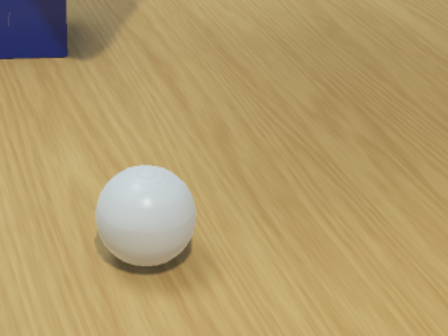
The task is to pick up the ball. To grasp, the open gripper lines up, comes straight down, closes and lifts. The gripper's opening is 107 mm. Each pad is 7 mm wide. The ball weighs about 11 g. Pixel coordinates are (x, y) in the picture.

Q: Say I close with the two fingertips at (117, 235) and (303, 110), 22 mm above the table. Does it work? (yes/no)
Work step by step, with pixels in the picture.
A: Way in: clear.
The fingers overlap it by 10 mm from their tips.
They meet a corner or a slope.
That's too steep for friction to hold.
Answer: no
